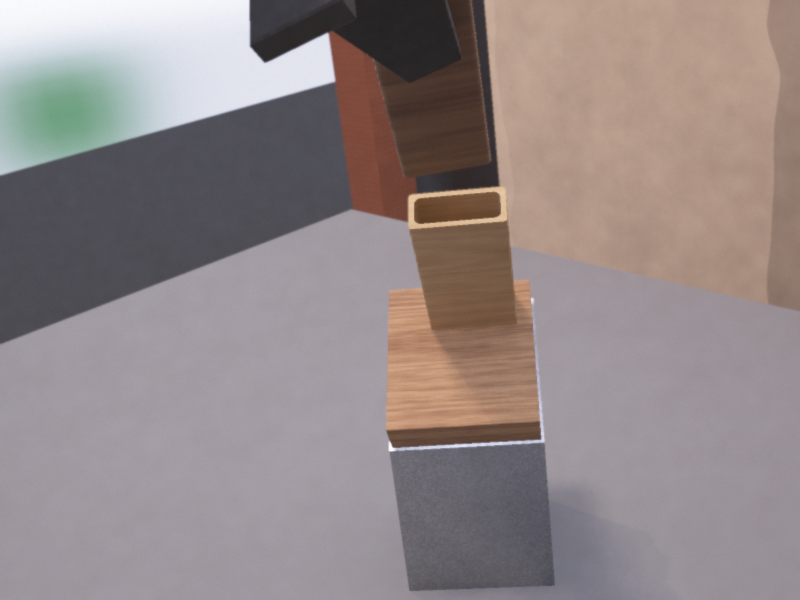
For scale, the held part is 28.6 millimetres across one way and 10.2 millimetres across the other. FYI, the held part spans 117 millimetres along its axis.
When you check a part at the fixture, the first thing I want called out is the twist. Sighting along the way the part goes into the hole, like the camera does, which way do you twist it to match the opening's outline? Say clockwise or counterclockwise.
clockwise
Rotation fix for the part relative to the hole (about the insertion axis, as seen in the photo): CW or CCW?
CW
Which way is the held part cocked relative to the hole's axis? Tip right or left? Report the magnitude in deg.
right, 1°
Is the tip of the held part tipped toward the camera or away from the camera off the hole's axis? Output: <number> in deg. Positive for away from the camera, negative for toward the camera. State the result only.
7
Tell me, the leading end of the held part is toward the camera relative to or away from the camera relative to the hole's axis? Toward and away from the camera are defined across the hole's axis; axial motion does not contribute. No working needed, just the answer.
toward
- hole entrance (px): (457, 207)
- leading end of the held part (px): (445, 158)
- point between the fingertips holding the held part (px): (431, 37)
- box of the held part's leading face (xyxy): [400, 138, 491, 178]
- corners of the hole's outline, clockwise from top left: (414, 198), (500, 191), (501, 217), (413, 224)
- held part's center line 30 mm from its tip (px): (434, 99)
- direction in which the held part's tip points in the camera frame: [0.15, 0.46, 0.87]
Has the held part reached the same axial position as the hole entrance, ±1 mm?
no
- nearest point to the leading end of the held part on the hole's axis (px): (448, 154)
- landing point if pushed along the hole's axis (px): (453, 211)
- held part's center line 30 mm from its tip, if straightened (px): (434, 89)
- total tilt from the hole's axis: 7°
